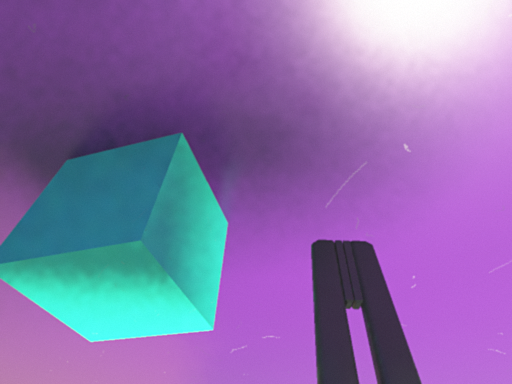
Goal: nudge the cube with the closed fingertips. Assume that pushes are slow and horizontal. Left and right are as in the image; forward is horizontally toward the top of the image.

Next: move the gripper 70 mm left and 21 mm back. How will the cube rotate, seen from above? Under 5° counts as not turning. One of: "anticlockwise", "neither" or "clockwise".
neither

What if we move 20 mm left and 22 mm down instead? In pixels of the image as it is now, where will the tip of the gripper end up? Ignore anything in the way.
[274, 193]

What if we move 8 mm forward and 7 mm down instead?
[342, 207]
